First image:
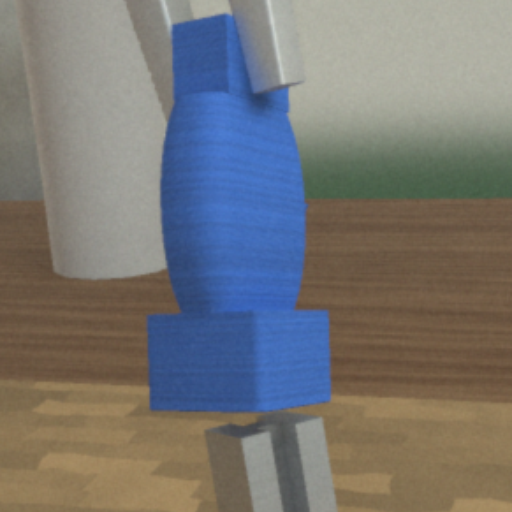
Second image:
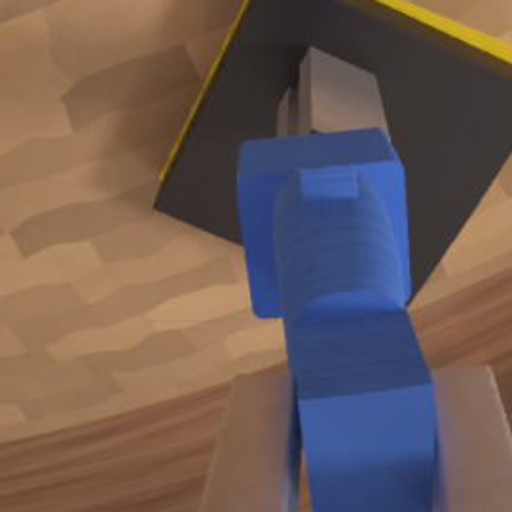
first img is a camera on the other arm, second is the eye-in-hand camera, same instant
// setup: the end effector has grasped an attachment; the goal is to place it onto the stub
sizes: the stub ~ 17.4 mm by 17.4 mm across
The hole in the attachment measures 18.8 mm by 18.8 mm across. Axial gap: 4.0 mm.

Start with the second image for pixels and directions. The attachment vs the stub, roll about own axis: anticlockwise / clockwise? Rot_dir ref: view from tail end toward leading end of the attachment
anticlockwise
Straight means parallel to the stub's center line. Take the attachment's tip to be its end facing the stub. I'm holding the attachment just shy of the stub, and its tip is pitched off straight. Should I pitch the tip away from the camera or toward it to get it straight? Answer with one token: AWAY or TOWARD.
TOWARD
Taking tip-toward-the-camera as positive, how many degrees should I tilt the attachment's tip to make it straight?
8 degrees
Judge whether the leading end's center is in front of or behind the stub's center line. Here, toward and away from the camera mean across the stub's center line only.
behind
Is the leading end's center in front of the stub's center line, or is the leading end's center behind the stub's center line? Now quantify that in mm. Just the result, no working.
1.4 mm behind
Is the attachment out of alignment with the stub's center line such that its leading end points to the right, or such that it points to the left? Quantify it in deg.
4 degrees left
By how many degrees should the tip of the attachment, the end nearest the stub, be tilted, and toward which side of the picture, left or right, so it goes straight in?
4° to the right
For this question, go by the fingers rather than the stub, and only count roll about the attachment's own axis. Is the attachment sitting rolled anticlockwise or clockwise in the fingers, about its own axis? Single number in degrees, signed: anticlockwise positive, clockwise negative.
2
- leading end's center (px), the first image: [242, 405]
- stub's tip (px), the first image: [262, 423]
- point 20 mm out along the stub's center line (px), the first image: [244, 323]
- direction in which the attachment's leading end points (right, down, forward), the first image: [0.03, 1.00, 0.02]
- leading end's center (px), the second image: [318, 201]
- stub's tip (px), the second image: [333, 183]
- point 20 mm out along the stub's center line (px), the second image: [337, 242]
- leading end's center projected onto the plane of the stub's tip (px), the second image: [317, 190]
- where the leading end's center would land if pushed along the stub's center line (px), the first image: [246, 425]
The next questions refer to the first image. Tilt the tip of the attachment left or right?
Right
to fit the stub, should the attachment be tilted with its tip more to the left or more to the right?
right
